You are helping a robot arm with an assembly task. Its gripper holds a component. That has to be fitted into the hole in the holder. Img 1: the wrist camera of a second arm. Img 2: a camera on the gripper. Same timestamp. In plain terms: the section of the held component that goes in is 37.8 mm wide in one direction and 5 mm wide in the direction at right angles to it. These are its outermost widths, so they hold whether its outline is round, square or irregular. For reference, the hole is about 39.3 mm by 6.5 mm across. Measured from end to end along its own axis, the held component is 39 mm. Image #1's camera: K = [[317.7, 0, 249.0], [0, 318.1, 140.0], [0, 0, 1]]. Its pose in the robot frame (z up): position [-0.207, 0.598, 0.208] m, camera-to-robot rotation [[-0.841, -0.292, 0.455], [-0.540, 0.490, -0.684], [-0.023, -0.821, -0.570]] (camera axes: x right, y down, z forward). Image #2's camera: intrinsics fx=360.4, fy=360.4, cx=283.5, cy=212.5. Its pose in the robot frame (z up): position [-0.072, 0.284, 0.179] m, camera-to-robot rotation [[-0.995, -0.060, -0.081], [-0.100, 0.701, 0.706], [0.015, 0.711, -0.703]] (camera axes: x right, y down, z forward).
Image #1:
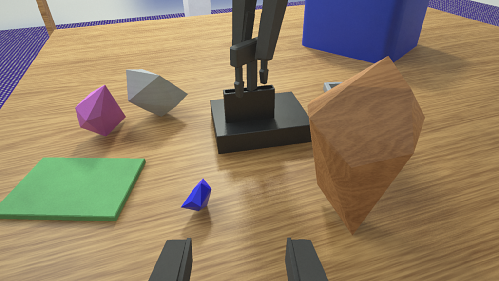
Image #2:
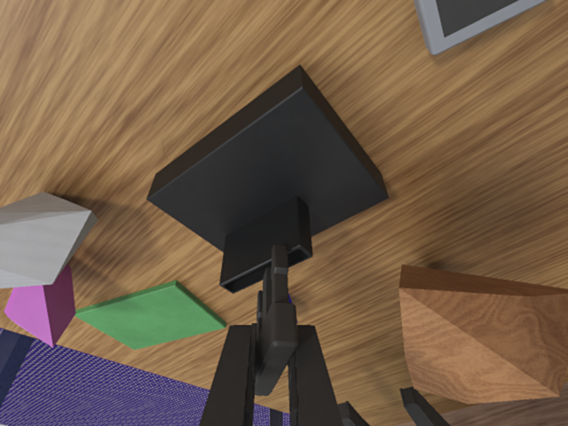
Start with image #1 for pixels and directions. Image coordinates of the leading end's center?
(252,89)
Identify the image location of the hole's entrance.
(248,89)
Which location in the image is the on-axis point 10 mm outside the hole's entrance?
(248,77)
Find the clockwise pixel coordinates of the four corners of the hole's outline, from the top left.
(224,89), (271,85), (273,88), (225,93)
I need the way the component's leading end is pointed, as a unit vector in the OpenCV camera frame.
[0.01, 0.82, 0.57]
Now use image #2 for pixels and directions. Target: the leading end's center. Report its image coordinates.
(270,272)
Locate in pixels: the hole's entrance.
(263,272)
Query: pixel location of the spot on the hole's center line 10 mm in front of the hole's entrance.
(263,293)
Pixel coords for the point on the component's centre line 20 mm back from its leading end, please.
(271,318)
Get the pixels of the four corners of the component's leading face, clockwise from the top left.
(273,244), (286,246), (268,296), (257,295)
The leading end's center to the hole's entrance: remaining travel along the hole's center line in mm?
0.3 mm
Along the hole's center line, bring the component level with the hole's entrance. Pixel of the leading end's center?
(270,271)
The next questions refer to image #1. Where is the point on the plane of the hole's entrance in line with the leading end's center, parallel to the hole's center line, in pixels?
(252,89)
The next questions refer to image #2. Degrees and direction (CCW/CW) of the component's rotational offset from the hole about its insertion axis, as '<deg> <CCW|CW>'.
39 CCW
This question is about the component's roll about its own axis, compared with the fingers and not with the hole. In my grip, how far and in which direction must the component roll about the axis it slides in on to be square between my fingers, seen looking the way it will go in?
11° counterclockwise
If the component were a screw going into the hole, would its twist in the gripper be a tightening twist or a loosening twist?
It would be a tightening twist of 11 degrees.
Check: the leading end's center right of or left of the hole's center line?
Right
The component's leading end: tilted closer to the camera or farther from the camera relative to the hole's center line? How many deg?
0 degrees
